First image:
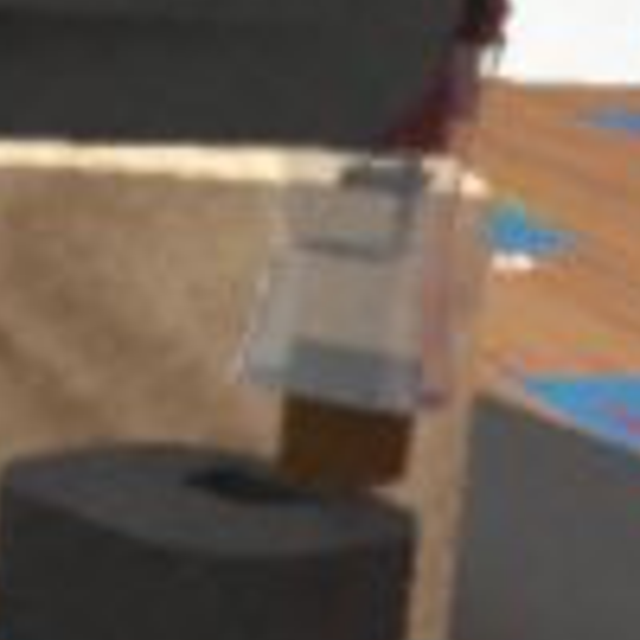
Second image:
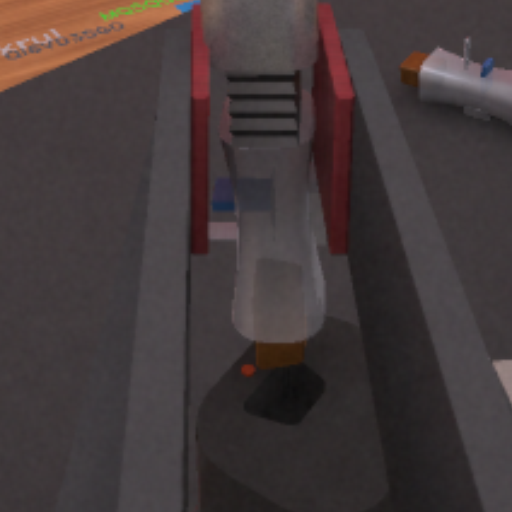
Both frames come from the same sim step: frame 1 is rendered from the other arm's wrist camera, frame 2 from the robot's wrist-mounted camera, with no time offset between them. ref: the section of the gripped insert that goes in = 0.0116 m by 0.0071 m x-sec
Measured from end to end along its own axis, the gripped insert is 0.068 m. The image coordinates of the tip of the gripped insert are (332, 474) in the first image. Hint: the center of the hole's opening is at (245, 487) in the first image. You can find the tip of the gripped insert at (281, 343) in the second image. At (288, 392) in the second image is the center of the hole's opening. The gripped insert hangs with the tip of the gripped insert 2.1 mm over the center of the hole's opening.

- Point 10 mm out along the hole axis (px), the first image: (255, 374)
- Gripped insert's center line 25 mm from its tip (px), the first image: (372, 185)
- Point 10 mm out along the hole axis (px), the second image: (287, 333)
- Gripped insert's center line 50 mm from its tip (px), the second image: (263, 38)
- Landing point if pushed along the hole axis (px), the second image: (282, 355)
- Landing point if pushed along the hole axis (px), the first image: (329, 498)
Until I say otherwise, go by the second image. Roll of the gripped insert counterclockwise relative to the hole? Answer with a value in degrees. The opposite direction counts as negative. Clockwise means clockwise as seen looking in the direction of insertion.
+30
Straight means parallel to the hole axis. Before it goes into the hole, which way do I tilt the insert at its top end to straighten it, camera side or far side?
Camera side
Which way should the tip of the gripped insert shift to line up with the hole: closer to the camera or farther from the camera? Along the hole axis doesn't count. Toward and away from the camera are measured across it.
Closer
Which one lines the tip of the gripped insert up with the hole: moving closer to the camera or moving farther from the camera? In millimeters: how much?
Closer, 7.3 mm
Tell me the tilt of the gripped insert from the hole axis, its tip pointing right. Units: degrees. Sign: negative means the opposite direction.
+2
